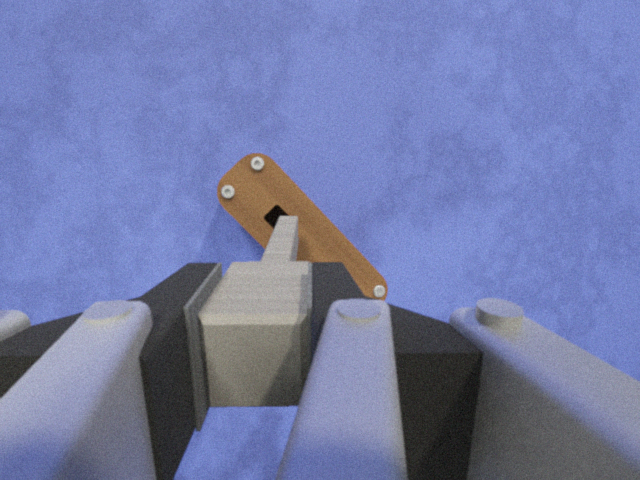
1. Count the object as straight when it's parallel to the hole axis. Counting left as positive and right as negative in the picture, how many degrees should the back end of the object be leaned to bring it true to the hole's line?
-9.2°

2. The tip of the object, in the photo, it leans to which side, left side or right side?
right

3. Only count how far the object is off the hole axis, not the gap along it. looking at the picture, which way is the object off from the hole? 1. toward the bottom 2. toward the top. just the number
1

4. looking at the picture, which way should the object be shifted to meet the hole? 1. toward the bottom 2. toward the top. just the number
2

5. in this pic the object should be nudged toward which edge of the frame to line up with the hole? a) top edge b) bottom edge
a

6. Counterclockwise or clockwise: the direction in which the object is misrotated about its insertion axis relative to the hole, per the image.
clockwise

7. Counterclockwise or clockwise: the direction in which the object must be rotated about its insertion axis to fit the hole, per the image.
counterclockwise

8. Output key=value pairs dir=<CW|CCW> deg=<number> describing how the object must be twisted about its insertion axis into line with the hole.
dir=CCW deg=42.8

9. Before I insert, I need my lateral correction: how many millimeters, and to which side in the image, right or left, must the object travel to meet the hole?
2.0 mm, left

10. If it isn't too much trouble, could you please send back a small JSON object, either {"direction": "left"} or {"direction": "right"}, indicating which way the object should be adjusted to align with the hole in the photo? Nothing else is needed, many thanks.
{"direction": "left"}

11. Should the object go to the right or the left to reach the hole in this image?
The left

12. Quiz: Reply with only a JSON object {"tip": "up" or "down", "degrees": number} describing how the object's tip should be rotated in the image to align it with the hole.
{"tip": "down", "degrees": 8.9}

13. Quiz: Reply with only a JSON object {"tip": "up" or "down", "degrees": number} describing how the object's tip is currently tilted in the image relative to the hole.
{"tip": "up", "degrees": 8.9}
